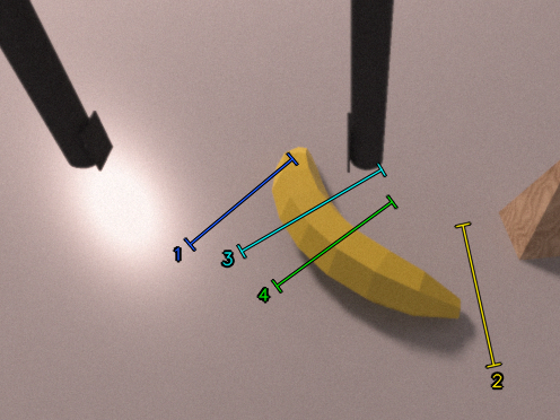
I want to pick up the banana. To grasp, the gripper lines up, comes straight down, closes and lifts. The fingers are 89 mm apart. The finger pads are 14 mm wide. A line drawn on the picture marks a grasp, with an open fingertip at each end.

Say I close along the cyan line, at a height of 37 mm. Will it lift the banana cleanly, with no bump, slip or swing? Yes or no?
No
